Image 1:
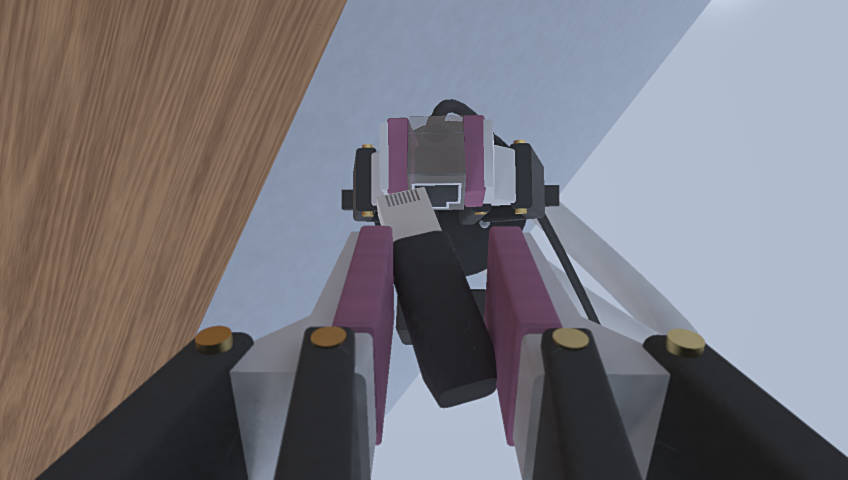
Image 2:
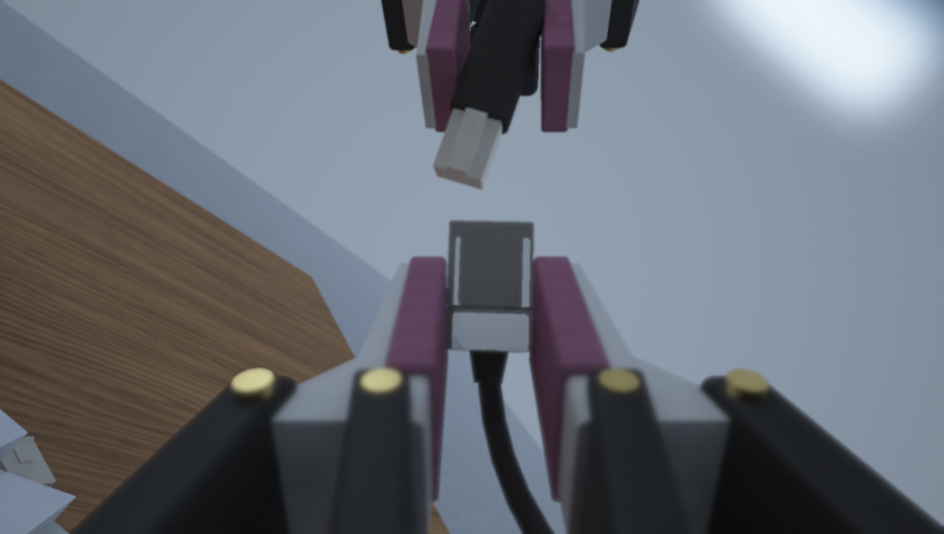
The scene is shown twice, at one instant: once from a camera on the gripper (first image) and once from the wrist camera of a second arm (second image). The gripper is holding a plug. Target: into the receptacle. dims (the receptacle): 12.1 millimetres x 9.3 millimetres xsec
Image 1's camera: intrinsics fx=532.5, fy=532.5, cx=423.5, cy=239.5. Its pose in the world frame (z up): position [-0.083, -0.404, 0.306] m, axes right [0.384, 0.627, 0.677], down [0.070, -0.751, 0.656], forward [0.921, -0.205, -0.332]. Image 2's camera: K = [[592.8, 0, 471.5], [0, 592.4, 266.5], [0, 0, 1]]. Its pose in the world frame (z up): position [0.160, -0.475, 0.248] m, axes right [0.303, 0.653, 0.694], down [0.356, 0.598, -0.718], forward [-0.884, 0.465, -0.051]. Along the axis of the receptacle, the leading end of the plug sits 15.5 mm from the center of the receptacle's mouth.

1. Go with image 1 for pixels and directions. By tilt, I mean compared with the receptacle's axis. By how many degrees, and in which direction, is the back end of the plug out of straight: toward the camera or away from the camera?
2°, toward the camera
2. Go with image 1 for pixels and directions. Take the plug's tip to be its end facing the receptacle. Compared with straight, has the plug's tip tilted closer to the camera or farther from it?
Farther from the camera.
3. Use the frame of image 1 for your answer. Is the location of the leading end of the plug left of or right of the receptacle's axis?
left
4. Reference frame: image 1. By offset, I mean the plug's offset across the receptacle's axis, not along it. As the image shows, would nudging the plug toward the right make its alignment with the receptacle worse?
No
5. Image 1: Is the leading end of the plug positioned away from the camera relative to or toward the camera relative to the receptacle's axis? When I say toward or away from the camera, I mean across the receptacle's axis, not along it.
toward
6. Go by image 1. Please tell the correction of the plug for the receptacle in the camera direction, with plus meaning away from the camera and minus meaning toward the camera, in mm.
+15 mm
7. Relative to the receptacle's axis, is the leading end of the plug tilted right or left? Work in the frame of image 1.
left
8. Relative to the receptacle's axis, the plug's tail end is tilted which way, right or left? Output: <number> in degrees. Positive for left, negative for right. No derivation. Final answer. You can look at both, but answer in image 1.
-16
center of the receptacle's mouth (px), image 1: (436, 193)
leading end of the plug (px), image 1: (400, 200)
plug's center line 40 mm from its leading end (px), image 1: (452, 348)
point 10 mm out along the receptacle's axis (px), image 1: (436, 222)
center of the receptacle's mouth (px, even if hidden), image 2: (492, 229)
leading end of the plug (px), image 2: (458, 178)
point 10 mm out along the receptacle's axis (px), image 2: (493, 181)
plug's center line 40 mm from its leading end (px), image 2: (511, 27)
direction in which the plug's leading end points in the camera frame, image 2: [-0.32, 0.93, -0.16]
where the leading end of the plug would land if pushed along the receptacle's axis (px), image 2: (455, 244)
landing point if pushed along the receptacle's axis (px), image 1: (402, 154)
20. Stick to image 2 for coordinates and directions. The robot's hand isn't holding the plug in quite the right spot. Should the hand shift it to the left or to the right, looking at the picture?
It should shift it to the right.
